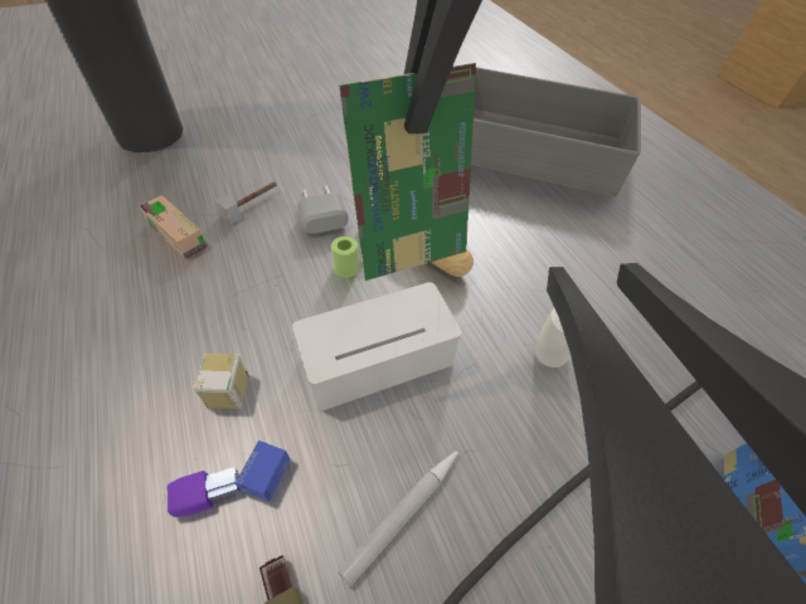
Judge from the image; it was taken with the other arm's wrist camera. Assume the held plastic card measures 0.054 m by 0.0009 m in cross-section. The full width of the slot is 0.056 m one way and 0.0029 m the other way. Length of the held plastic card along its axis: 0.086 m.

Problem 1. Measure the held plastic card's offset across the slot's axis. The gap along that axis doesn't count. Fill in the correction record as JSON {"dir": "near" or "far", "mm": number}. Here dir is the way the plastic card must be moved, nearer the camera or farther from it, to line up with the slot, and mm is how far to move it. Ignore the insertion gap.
{"dir": "near", "mm": 8.9}
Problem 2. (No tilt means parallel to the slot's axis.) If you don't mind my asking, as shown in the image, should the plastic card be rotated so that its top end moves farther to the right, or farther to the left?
Its top end should move 6° farther to the right.
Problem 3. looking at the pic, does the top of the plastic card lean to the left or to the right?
left
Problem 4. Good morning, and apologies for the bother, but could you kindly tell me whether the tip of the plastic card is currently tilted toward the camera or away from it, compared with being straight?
Toward
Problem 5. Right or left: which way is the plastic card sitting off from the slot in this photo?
right
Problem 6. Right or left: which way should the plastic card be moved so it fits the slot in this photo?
left
